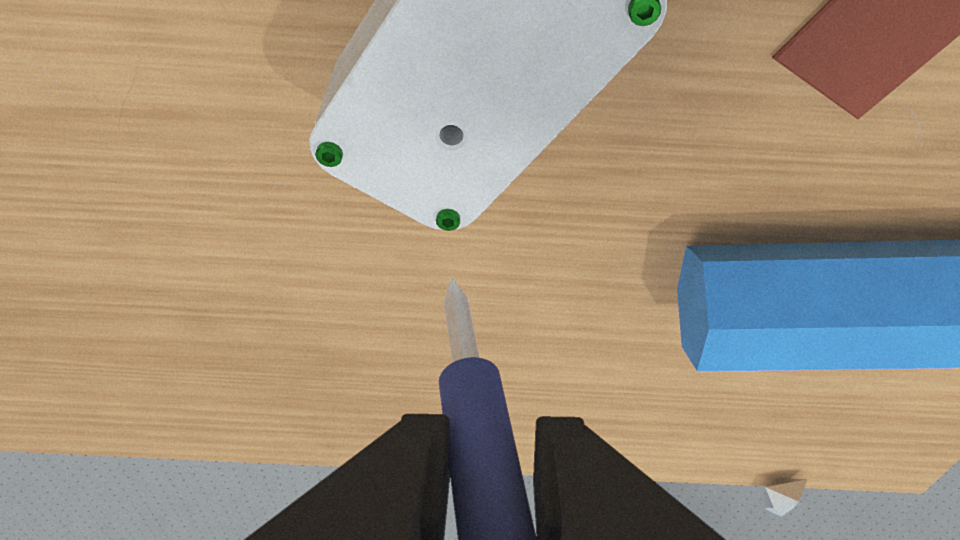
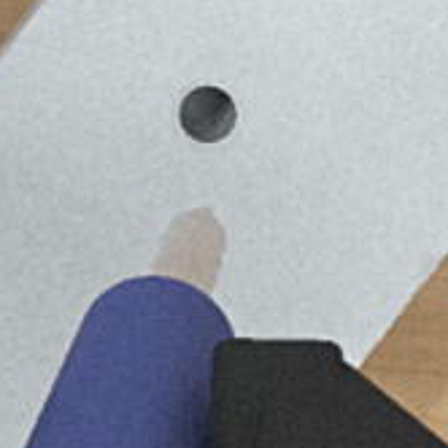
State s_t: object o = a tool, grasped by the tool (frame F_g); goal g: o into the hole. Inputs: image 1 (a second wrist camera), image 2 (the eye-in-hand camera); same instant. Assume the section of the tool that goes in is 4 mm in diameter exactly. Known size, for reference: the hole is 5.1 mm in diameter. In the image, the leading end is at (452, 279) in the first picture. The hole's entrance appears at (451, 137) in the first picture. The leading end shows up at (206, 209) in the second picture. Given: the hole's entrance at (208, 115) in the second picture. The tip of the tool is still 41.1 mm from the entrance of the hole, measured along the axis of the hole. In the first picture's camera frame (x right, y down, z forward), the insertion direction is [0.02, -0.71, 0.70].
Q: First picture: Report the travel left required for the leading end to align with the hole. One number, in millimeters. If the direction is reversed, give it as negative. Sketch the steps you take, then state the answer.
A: Leading end at (452, 279), hole at (451, 137)
Gap along the axis ≈ 41.1 mm
Pushed straight in, it lands at (462, 137)
Its miss has a component of 11.1 px right
Scale that way ≈ 4.79 px/mm
Offset = 11.1 / 4.79 = 2.3 mm
So: +2.3
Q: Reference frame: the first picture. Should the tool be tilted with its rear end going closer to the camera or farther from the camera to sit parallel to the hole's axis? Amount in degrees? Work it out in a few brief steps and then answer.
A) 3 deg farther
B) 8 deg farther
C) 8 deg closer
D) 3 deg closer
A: If it were straight, the tool would be seen about 46° from end-on
It's seen about 38° from end-on
Its rear end leans 46 - 38 = 8° closer to the camera, so its leading end points farther from the camera
So: B
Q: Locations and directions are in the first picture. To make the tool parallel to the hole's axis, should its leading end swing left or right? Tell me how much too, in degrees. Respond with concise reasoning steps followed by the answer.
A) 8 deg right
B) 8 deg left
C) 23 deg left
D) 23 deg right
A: Leading end at (452, 279)
30 mm back along its center line: (476, 417)
If it were straight, that would be at (440, 438)
The difference has a component of 32.9 px right
At about 7.45 px/mm, that's 32.9 / 7.45 = 4.4 mm
Its rear end leans asin(4.4 / 30) = 8° that way, so its leading end points left
So: A
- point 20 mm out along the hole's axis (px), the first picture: (445, 198)
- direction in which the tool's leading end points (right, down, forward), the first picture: [-0.14, -0.60, 0.79]
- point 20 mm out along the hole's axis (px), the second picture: (222, 154)
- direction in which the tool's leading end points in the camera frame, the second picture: [0.19, -0.19, 0.96]
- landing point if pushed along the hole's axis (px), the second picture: (181, 116)
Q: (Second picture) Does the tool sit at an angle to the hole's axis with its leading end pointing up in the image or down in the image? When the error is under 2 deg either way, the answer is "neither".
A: up
